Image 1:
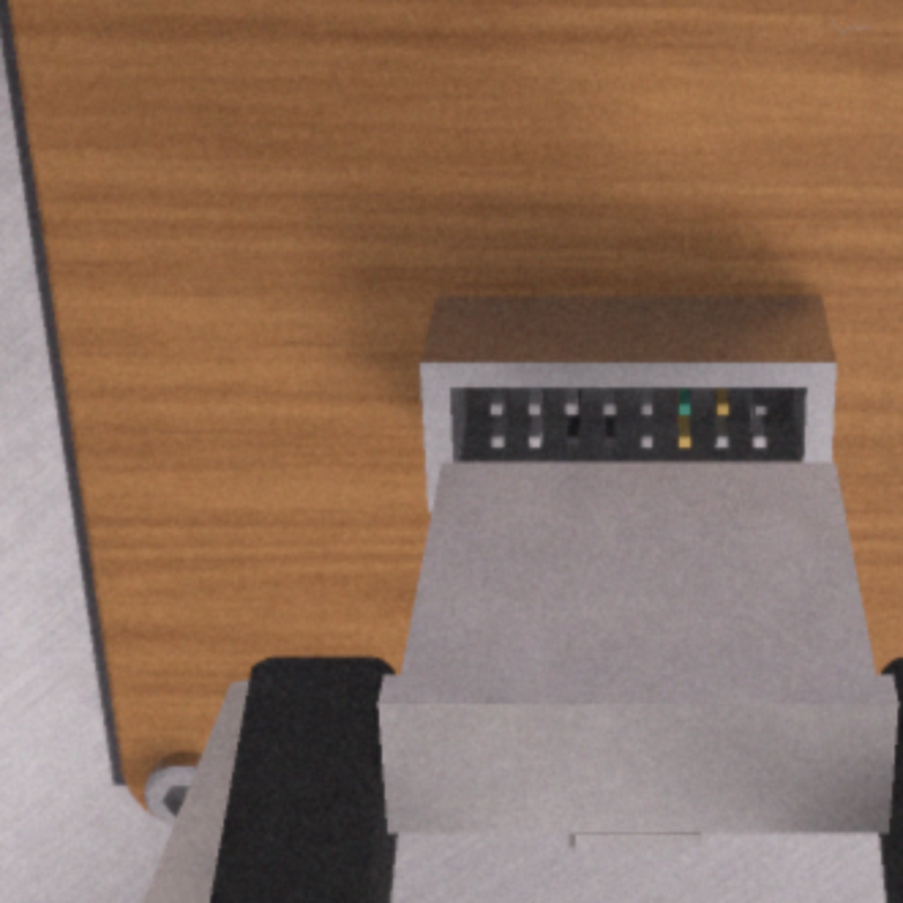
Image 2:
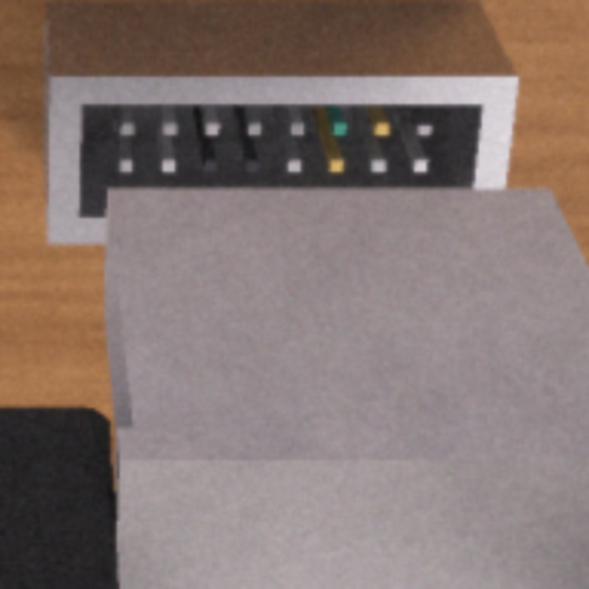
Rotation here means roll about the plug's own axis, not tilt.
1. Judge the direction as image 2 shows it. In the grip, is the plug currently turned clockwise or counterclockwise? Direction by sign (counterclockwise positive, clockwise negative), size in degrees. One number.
0
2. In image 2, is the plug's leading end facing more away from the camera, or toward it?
away
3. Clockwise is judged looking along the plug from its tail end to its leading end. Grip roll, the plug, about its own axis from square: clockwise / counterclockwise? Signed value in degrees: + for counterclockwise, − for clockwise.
0
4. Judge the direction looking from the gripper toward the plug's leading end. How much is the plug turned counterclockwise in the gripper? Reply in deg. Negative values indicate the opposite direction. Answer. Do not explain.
0
